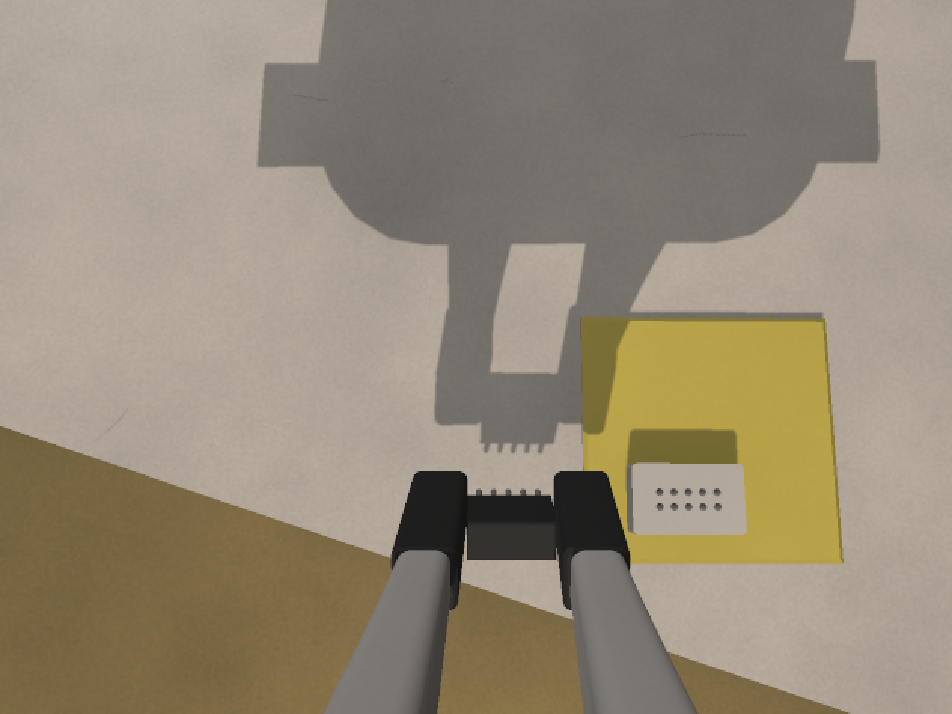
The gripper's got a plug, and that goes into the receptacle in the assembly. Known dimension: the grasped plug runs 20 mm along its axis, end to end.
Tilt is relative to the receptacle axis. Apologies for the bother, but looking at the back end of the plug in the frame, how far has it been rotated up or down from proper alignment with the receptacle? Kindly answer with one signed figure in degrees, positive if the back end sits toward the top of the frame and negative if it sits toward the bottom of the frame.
-19°
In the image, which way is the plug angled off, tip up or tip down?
Tip up
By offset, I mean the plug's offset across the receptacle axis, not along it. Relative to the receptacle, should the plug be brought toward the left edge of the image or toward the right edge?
It should be brought toward the right edge.
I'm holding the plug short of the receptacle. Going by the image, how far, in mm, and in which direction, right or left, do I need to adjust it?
31.9 mm, right
